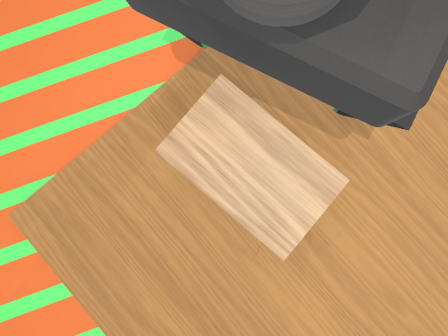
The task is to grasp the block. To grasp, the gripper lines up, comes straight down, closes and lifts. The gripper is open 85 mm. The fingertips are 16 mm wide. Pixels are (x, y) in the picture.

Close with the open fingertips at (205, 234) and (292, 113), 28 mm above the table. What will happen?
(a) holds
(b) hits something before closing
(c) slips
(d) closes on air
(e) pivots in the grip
a
